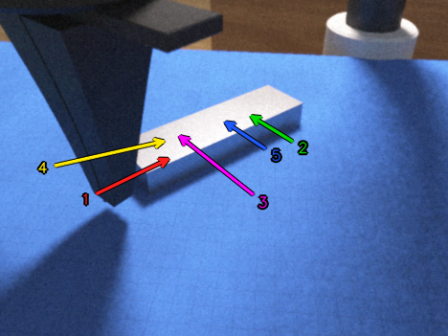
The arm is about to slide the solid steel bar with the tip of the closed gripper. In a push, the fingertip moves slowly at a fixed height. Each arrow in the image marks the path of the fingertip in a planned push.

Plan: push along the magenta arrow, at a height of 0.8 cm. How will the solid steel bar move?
It slides, and turns clockwise by about 35° (seen from above).
